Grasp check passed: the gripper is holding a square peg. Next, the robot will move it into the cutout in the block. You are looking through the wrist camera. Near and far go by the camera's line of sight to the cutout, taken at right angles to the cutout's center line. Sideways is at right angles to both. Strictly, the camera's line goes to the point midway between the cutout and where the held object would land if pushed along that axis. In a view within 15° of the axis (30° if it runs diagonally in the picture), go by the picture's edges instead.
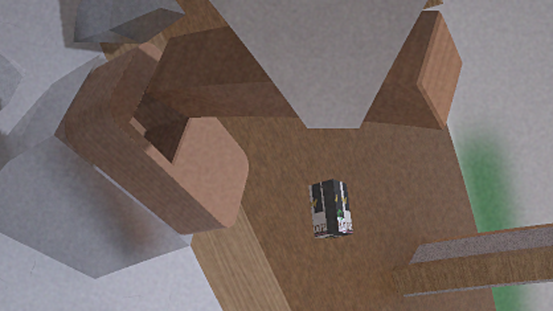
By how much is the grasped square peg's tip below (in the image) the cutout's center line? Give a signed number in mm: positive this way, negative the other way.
-14.8
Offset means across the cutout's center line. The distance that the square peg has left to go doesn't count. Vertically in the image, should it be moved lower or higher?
Lower
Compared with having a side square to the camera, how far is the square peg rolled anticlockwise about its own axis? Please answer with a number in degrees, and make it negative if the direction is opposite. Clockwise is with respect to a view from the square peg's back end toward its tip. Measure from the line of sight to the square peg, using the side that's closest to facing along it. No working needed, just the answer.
-33
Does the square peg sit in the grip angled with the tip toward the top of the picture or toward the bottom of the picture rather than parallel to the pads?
Up
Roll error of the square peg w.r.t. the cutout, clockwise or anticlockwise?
Anticlockwise
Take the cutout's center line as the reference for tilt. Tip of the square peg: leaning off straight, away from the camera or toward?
Away
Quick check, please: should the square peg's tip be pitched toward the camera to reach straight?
Yes
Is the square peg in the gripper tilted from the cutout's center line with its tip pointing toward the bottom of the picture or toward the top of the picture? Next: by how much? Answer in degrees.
10 degrees up
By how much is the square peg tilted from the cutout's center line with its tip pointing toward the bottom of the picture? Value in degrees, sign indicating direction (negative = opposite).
-10
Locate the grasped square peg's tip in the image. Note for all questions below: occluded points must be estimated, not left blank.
(178, 78)
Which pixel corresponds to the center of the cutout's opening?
(163, 118)
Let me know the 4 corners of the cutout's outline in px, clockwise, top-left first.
(154, 75), (191, 116), (173, 163), (131, 122)
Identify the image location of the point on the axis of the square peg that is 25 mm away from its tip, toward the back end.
(218, 73)
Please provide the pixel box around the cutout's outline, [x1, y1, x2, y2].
[131, 75, 191, 163]
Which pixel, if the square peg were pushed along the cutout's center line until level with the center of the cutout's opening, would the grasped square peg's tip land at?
(155, 87)
